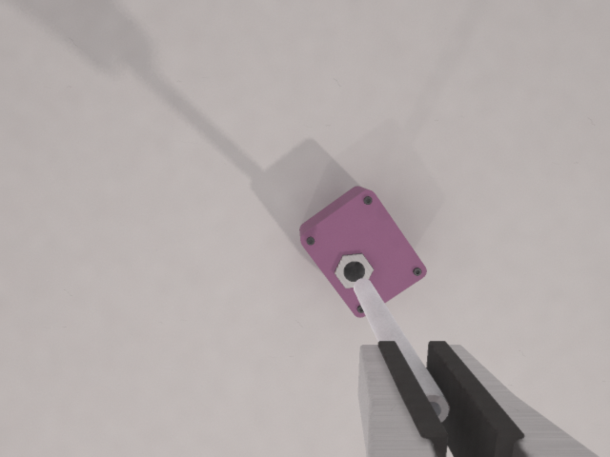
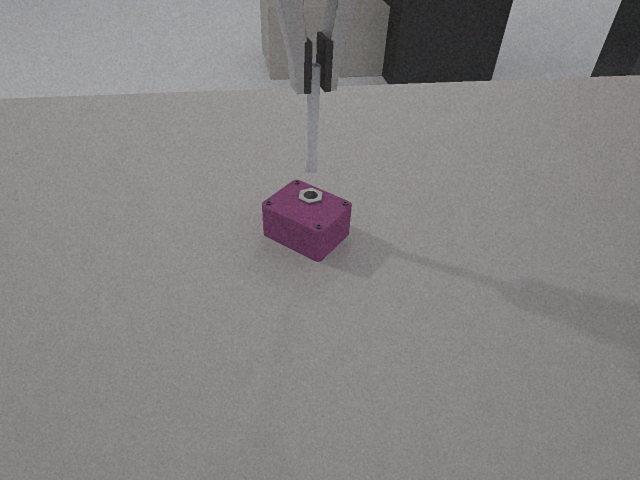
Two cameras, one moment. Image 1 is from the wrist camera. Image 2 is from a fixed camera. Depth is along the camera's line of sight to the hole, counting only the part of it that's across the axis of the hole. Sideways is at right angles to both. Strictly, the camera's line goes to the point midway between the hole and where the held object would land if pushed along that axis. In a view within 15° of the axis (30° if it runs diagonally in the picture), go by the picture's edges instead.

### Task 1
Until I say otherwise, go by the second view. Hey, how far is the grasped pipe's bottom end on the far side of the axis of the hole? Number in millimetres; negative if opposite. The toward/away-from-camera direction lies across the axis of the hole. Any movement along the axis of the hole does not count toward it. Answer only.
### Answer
0.0

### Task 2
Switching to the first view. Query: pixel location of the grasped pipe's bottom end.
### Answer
(362, 287)

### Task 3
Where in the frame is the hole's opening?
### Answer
(354, 271)

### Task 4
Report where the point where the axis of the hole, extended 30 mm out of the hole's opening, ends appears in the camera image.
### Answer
(365, 291)

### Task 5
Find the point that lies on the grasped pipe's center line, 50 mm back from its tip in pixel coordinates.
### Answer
(390, 337)

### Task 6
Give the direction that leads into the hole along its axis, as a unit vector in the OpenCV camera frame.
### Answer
[0.00, -0.19, 0.98]

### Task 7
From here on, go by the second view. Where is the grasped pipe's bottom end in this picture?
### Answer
(311, 170)

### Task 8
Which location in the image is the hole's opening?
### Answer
(310, 194)

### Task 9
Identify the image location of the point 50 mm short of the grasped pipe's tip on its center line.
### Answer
(312, 113)

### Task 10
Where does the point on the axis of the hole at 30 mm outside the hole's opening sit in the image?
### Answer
(311, 164)

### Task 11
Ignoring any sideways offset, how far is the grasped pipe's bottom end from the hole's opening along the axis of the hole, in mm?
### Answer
24.9 mm

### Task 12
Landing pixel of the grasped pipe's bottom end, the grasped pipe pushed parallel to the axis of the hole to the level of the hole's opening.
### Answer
(310, 194)

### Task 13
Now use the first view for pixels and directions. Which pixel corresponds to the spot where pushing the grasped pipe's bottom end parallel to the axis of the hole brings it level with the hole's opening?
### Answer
(354, 271)
